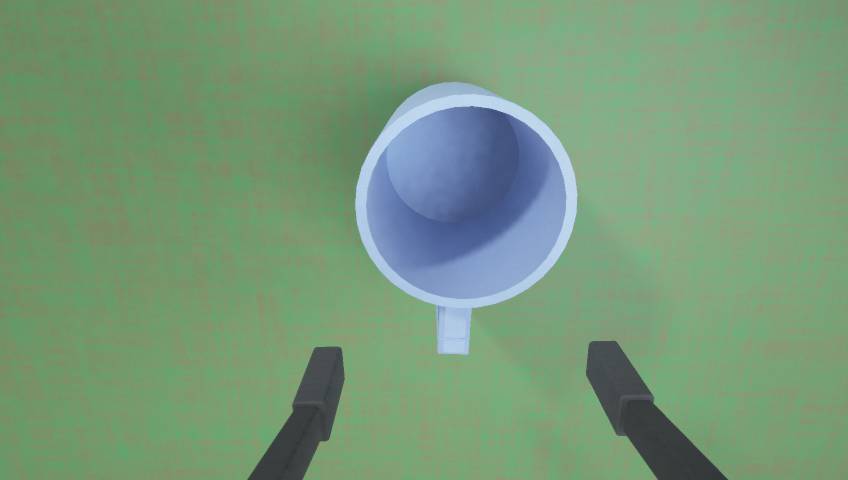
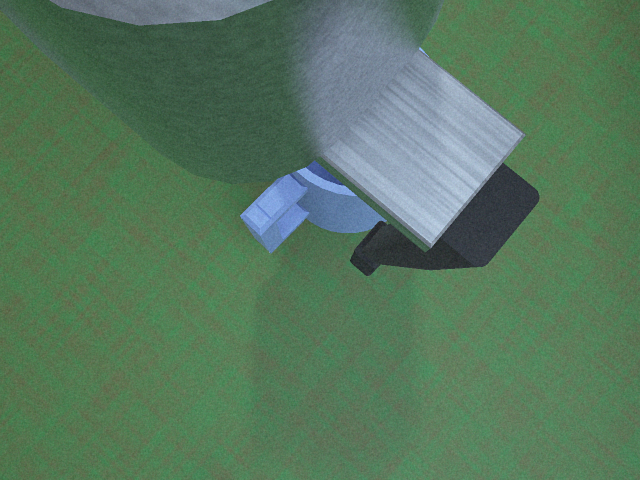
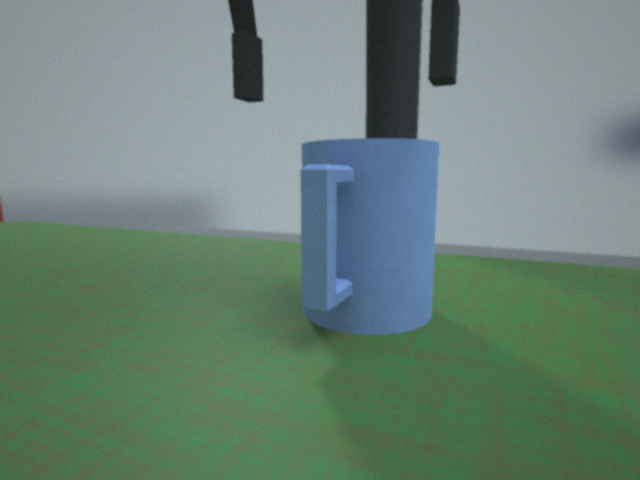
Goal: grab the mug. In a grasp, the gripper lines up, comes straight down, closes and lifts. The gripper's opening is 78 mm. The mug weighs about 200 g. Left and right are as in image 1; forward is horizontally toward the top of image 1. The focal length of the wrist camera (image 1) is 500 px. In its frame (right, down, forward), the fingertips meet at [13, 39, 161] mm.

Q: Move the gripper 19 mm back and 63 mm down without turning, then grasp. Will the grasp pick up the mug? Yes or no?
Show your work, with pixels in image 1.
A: Open fingertips: [367, 321] and [540, 317]
Their height above the table: 48 mm
Way in: clear.
The fingers overlap it by 32 mm from their tips.
Width at the pads: 11 mm
Once gripped, the pads press on it head-on.
Weight: about 200 g
Center of mass: [455, 189], 56 mm horizontally from the middle of where it's gripped
The pads can hold that.
Answer: Yes
